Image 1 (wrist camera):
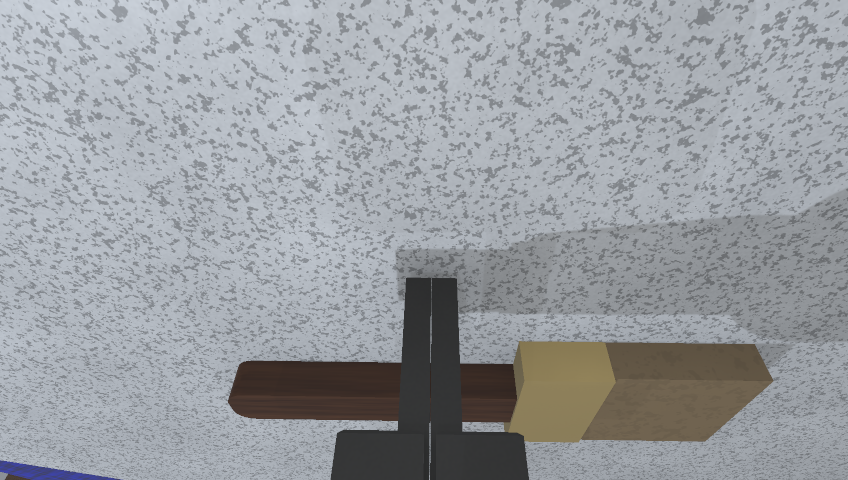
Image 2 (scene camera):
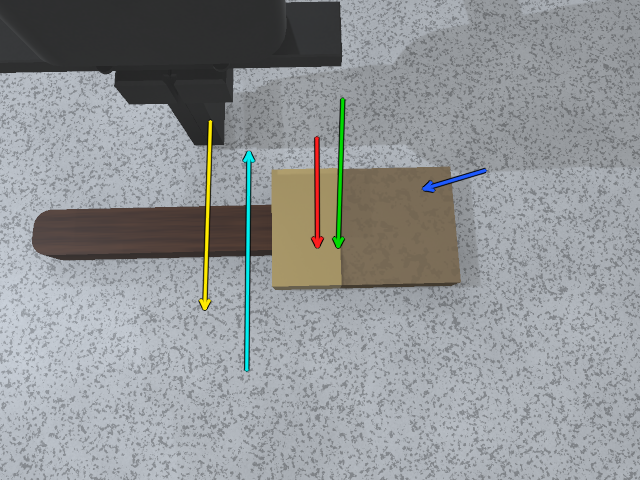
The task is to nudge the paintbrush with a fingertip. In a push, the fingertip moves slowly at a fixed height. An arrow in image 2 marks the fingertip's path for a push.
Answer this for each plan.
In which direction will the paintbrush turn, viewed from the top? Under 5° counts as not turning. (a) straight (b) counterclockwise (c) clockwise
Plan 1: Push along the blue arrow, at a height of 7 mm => a
